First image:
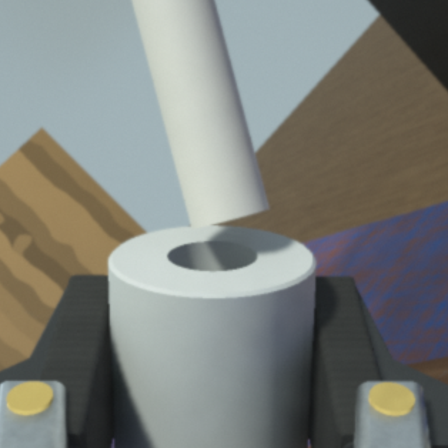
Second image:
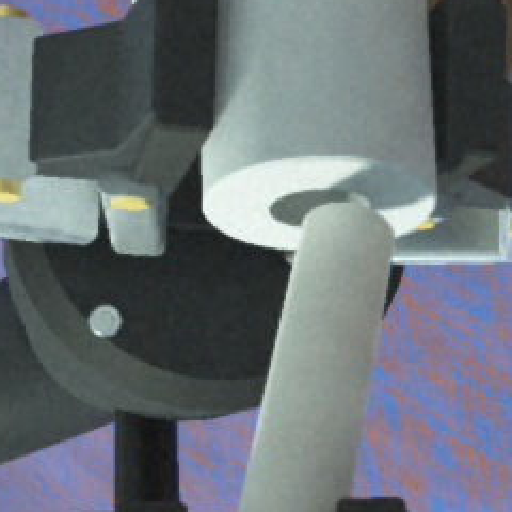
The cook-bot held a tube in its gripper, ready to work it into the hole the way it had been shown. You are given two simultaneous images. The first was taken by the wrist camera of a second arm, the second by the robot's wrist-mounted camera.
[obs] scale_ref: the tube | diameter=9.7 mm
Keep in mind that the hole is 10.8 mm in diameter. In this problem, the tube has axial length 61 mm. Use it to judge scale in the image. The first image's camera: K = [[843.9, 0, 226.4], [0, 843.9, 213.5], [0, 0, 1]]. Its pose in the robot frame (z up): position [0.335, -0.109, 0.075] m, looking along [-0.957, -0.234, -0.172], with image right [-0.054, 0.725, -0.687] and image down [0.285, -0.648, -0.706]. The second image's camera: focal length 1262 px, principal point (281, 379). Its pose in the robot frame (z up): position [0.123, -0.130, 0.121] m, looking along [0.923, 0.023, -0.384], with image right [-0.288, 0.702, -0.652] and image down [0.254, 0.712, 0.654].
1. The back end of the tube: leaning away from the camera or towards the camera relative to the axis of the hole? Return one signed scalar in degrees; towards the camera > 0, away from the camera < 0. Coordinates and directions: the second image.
19

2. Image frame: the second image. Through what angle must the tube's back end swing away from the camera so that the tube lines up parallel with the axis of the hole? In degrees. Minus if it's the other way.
19

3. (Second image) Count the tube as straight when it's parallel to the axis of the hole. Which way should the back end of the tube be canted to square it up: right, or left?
It should be canted right.

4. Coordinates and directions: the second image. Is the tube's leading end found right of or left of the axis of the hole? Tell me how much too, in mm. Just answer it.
right, 2.9 mm

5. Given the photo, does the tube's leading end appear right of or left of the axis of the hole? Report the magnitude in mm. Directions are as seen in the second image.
right, 2.9 mm

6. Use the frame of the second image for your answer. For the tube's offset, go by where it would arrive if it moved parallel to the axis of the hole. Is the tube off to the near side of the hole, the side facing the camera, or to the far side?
near

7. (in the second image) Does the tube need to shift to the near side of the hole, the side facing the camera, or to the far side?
far
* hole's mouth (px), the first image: (212, 255)
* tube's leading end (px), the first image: (230, 218)
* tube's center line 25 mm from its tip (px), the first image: (178, 18)
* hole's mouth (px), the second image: (319, 209)
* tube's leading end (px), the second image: (348, 234)
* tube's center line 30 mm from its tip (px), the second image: (298, 486)
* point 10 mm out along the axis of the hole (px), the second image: (322, 299)
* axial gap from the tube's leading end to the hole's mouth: 3.8 mm
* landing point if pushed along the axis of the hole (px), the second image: (346, 200)
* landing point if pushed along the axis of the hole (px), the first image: (230, 247)
